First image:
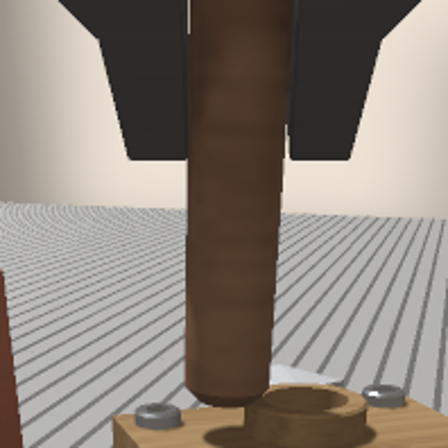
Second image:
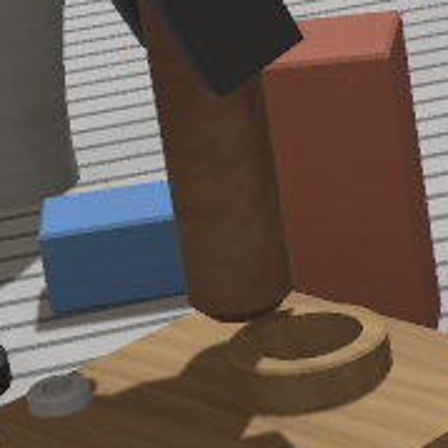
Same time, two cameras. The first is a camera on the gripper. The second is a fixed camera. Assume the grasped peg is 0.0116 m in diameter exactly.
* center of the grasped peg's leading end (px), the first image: (226, 400)
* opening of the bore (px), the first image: (306, 398)
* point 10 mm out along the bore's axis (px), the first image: (311, 322)
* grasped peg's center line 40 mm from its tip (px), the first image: (240, 38)
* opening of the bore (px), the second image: (305, 335)
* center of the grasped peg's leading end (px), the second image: (243, 308)
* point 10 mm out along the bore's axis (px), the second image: (292, 248)
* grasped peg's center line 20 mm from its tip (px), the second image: (216, 137)
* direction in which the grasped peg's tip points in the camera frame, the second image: [0.10, 0.94, 0.34]
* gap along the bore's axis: 0.2 mm
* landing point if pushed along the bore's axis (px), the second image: (244, 310)
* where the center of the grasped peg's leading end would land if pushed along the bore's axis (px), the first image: (226, 402)

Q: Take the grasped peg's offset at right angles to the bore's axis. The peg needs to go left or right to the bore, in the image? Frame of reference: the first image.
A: Right

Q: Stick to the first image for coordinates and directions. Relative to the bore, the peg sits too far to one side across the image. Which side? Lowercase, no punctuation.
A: left

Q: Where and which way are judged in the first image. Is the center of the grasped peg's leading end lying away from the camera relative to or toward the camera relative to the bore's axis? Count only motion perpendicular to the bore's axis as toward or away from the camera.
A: toward

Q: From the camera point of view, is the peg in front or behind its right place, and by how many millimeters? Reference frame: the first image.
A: In front, 3.2 mm

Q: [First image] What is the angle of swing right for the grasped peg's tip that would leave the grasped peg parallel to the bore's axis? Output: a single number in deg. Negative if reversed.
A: 1
